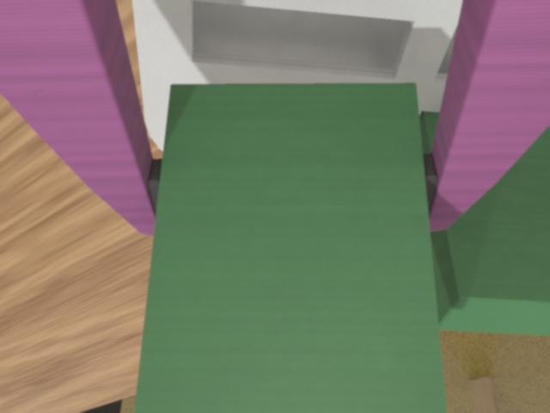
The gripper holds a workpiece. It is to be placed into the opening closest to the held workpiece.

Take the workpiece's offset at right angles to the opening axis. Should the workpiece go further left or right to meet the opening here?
right
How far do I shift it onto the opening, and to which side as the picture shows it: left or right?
1.5 mm to the right
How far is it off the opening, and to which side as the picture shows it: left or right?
1.5 mm to the left
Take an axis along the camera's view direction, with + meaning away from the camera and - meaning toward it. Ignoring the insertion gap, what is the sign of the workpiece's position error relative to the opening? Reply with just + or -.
-
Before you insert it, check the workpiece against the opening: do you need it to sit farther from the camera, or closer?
Farther
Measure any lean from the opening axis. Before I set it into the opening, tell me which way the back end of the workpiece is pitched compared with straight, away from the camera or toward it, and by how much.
Away from the camera by 12°
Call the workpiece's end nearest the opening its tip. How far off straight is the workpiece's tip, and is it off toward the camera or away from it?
12°, toward the camera
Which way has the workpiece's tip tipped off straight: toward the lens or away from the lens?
Toward the lens, by 12°.
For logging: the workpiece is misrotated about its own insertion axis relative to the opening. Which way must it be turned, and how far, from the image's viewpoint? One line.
clockwise 8 degrees
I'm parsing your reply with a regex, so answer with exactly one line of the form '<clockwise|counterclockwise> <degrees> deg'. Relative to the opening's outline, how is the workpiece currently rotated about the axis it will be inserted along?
counterclockwise 8 deg
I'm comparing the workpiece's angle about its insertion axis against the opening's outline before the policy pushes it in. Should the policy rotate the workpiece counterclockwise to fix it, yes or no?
No.
